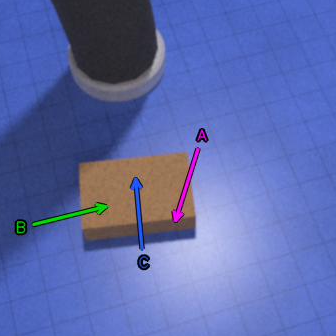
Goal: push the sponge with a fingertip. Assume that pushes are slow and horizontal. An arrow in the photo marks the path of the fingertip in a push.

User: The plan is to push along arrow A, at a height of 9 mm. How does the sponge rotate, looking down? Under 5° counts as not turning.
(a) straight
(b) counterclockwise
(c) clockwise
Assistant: c
